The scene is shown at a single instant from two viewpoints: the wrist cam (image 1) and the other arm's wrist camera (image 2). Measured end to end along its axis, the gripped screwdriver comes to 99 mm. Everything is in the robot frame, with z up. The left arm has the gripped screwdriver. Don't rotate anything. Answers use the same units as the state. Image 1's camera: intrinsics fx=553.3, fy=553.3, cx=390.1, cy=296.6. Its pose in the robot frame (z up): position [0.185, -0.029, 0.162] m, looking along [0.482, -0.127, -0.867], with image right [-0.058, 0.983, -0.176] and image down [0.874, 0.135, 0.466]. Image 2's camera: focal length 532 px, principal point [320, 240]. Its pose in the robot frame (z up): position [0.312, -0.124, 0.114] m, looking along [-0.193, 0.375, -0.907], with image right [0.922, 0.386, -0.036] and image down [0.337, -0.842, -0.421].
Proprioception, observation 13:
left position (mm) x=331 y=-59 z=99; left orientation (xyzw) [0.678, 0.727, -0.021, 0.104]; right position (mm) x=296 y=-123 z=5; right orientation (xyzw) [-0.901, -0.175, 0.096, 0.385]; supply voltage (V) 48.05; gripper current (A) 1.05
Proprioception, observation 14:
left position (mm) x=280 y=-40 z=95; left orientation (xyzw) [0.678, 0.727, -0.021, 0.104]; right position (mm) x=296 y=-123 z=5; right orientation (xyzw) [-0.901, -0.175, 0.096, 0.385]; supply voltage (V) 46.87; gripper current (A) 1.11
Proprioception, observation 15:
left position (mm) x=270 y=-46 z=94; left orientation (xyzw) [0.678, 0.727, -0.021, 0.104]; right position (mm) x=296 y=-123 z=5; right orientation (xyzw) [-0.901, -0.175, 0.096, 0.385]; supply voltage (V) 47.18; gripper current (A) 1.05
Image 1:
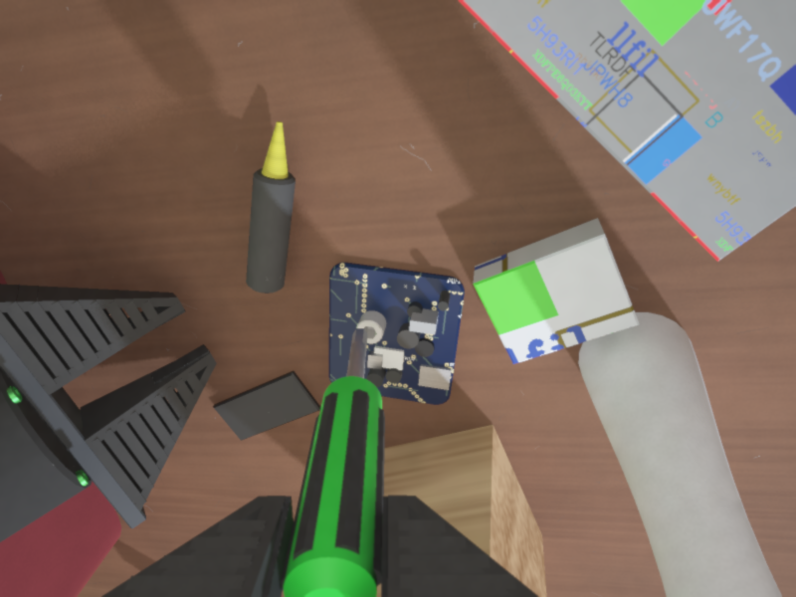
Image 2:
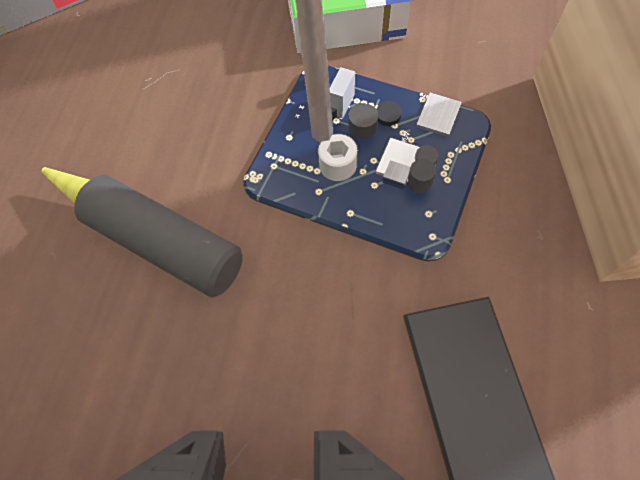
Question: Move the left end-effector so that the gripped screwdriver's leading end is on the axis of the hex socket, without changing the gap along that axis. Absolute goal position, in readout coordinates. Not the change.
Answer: x=273 y=-44 z=94
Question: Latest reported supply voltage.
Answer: 47.18 V
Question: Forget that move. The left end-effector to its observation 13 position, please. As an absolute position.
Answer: x=331 y=-59 z=99
